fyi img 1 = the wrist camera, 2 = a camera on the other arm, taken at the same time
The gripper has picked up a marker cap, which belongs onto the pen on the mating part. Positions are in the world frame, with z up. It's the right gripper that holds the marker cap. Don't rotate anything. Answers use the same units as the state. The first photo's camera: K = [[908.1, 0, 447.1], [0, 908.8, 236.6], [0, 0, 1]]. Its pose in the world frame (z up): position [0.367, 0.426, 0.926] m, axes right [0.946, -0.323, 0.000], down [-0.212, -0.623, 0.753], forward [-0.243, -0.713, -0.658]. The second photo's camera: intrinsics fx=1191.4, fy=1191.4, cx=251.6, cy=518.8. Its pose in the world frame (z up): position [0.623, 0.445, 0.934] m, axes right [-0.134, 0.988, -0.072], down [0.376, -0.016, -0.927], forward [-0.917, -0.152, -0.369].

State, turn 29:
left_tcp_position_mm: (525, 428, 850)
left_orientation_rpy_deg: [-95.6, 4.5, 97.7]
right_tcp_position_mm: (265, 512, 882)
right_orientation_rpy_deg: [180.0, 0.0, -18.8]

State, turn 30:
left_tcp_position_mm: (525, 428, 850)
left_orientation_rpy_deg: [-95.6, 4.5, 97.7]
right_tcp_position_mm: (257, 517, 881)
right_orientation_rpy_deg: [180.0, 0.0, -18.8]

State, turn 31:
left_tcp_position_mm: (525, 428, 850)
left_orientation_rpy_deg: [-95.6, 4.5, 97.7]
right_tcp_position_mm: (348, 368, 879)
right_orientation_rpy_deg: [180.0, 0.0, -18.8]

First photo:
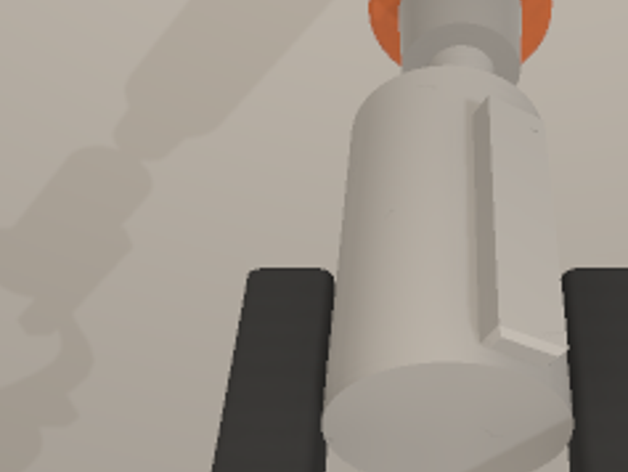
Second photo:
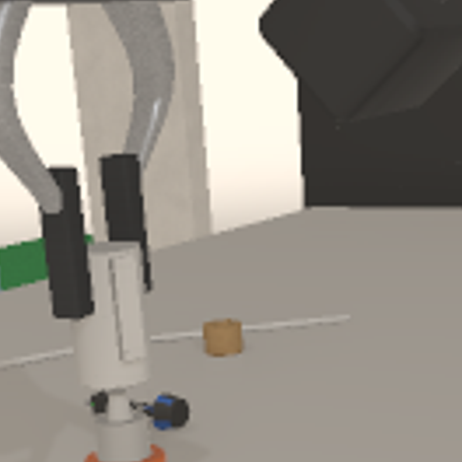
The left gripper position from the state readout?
(525, 428, 850)
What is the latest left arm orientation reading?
[-95.6, 4.5, 97.7]
